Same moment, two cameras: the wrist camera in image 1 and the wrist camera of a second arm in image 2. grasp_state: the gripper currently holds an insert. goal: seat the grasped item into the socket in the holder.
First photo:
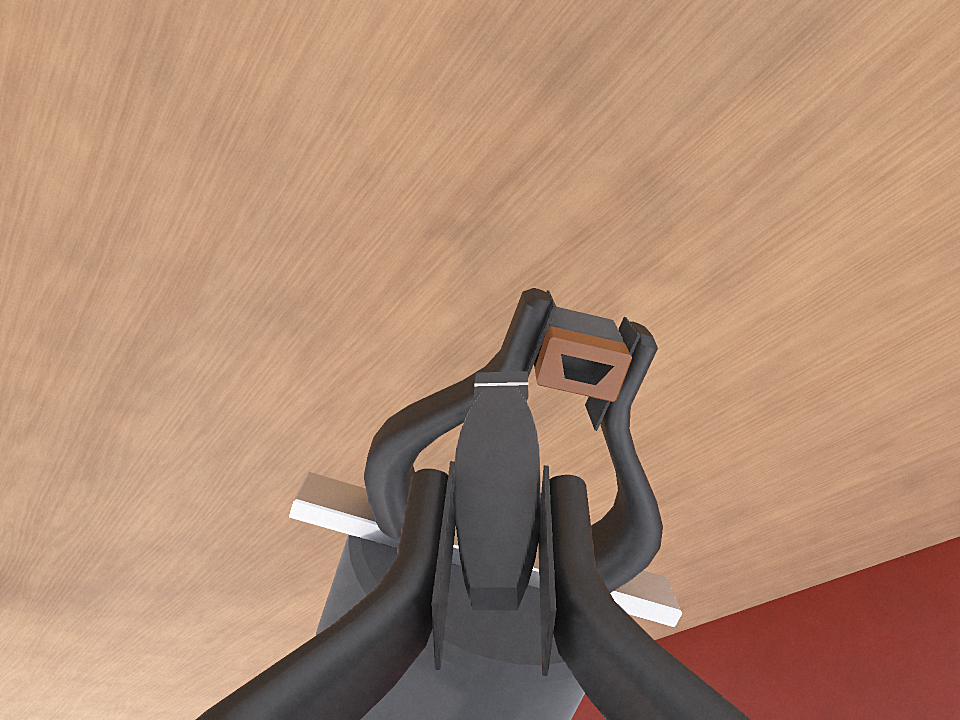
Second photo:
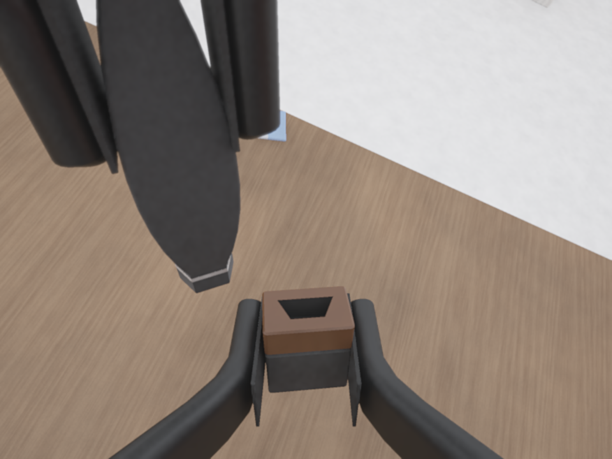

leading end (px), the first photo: x=502, y=380
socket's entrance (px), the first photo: x=584, y=371
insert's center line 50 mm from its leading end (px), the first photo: x=494, y=580
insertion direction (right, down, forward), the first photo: [0.01, -0.41, 0.91]
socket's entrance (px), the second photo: x=306, y=307
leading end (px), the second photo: x=210, y=279
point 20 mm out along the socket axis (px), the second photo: x=307, y=237
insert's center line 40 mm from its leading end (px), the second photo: x=162, y=94
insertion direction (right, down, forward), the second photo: [-0.01, 0.78, 0.62]
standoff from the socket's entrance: 12 mm
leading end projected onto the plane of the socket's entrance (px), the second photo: x=217, y=318
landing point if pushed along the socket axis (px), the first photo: x=501, y=357
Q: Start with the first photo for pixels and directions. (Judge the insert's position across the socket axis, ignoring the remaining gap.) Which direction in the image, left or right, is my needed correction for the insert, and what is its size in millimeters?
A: Right, 18 mm
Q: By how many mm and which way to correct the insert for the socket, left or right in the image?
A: 18 mm right
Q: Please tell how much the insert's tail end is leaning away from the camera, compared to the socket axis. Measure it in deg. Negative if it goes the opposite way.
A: 9
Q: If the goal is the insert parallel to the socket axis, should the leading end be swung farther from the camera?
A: yes
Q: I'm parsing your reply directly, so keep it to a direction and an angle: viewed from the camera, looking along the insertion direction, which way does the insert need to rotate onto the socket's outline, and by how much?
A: clockwise 17°
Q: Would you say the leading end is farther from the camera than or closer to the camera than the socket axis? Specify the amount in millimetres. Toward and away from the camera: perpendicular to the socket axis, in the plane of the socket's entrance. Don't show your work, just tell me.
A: closer, 7 mm
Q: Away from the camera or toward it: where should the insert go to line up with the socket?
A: Away from it
